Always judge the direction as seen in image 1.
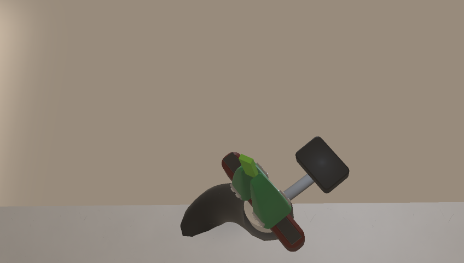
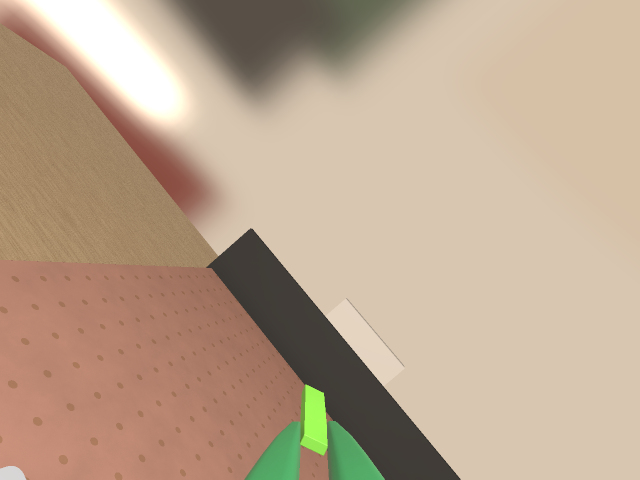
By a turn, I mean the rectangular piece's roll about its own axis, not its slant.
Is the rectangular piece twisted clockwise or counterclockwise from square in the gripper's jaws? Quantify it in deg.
27° counterclockwise
